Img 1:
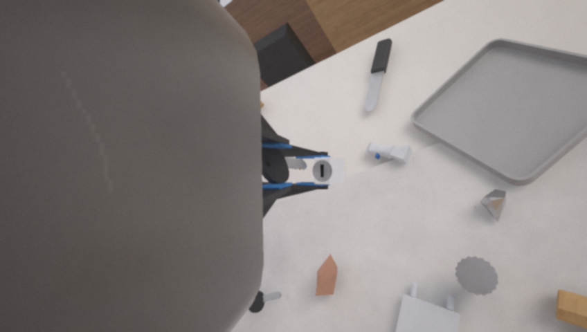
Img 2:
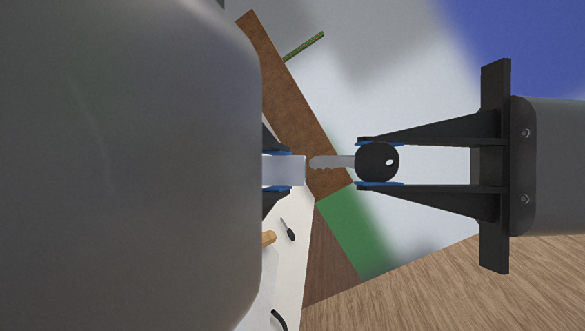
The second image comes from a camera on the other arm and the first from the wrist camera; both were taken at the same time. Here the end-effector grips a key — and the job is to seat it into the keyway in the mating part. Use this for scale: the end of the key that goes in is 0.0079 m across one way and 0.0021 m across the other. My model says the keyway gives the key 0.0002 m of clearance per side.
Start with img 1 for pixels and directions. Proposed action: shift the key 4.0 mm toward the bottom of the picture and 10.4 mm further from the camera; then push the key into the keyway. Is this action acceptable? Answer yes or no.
No. That move goes the wrong way. Turn the key 22° clockwise, as seen from its tail end. Move the key 4.0 mm toward the bottom of the picture and 10.4 mm nearer to the camera. Then slide it straight in.
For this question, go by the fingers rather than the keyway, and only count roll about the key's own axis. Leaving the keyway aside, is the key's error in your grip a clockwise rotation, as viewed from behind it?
No
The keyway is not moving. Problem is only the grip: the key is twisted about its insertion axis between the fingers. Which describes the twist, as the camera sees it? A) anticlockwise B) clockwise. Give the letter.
A
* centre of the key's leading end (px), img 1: (305, 165)
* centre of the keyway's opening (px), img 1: (322, 170)
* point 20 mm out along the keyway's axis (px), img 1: (306, 171)
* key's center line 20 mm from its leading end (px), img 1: (288, 164)
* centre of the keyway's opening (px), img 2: (305, 170)
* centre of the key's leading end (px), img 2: (309, 163)
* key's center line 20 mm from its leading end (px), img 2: (347, 162)
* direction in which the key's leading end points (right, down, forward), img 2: [-0.99, 0.01, 0.13]
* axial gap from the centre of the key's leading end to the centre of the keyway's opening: 3.0 mm
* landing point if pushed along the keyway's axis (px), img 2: (303, 163)
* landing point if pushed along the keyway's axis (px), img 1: (307, 165)
